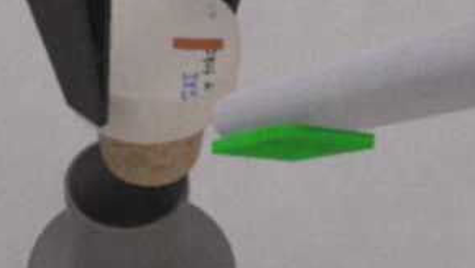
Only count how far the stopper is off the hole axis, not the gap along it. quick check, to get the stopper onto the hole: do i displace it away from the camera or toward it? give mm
toward the camera, 5 mm
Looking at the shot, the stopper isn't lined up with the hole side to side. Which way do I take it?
Left
